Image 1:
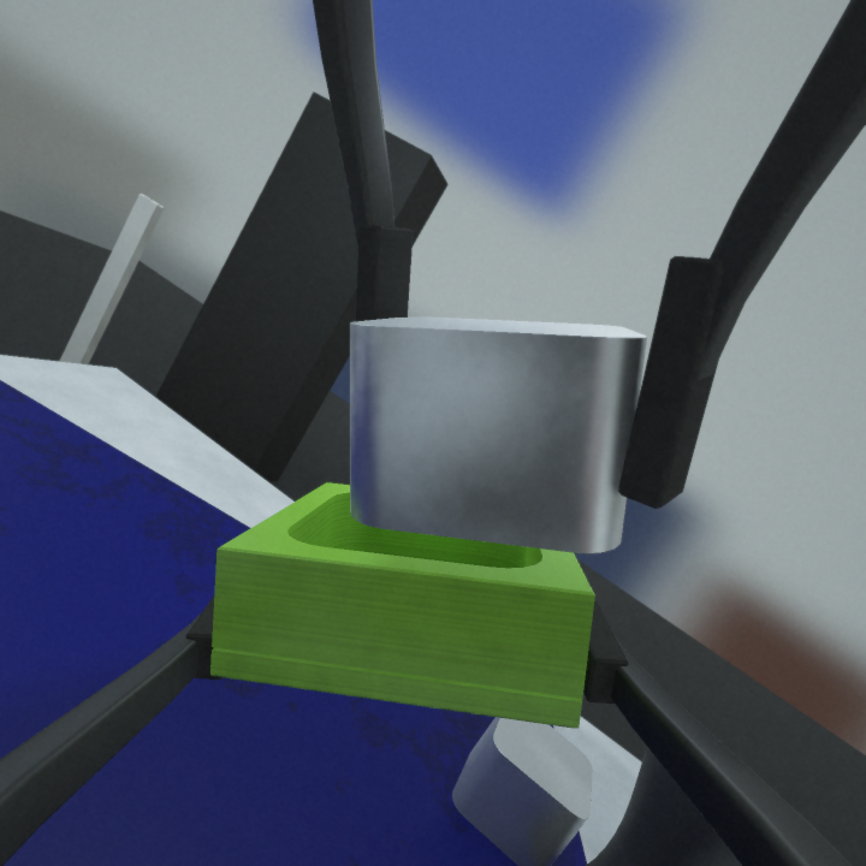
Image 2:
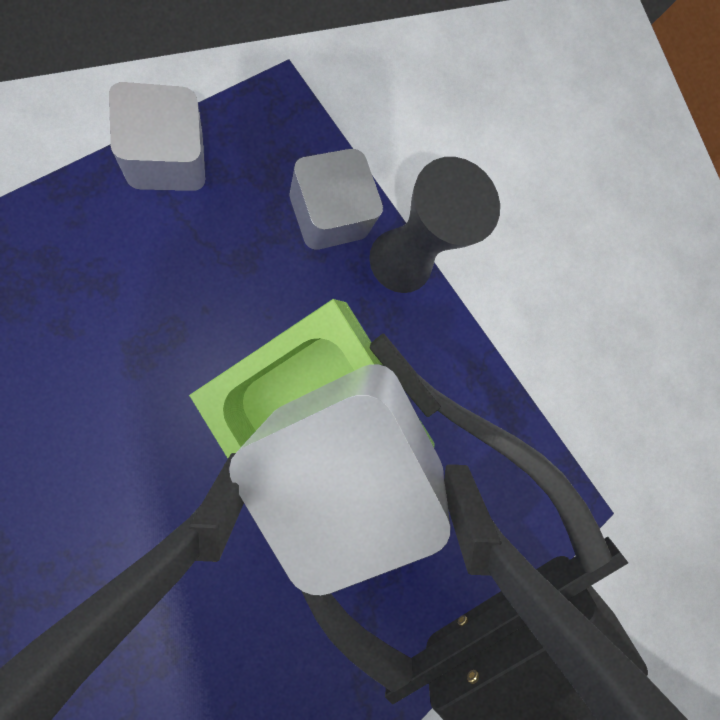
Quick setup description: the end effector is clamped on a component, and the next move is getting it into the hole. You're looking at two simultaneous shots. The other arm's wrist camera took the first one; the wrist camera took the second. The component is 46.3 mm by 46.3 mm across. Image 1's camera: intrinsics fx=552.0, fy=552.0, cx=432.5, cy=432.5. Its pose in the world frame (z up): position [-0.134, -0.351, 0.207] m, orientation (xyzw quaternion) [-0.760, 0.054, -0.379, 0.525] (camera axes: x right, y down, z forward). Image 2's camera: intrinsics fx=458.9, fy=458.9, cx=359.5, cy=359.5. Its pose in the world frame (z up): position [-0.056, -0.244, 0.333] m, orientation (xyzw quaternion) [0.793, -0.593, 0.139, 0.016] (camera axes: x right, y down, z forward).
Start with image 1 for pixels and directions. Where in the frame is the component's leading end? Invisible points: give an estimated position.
[490, 492]

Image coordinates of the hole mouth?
[422, 522]

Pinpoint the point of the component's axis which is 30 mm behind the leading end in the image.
[500, 339]

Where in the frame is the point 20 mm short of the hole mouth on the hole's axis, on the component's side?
[430, 435]

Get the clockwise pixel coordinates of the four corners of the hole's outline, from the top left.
[270, 540], [342, 489], [527, 509], [548, 573]

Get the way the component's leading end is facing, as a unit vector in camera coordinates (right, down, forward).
[-0.04, 0.97, 0.24]

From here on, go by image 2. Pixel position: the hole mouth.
[306, 426]

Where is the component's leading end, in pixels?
[354, 449]

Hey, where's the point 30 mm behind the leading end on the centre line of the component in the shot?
[339, 495]

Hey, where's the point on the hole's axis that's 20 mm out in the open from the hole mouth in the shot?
[287, 440]

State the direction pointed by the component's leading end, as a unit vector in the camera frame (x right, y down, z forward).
[0.12, -0.22, 0.97]

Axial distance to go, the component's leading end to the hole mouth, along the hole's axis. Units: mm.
11 mm

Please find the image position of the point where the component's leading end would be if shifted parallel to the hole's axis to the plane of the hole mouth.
[360, 440]

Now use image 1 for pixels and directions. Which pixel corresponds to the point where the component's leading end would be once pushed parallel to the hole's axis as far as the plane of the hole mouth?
[485, 547]

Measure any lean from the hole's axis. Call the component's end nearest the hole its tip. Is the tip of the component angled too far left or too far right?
Too far right

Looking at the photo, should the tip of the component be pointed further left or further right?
It should be pointed further left.

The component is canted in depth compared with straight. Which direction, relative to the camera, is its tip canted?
Away from the camera

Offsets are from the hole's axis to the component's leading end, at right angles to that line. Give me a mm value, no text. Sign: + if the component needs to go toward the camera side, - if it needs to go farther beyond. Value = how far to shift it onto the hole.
-15

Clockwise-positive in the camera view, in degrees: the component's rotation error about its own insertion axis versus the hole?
6°

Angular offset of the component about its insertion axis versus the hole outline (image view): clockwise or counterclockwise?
clockwise

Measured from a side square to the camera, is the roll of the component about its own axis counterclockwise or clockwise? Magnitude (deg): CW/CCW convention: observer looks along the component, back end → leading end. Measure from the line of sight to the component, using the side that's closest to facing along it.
Clockwise, 5 degrees

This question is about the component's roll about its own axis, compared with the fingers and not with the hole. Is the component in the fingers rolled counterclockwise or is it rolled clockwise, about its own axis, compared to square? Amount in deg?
Counterclockwise, 31 degrees

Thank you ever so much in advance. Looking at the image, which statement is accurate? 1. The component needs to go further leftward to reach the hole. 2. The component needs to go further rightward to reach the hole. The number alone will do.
1

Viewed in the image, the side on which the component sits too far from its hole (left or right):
Right

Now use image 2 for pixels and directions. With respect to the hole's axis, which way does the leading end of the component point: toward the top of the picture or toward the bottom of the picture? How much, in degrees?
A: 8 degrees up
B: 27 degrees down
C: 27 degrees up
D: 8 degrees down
A
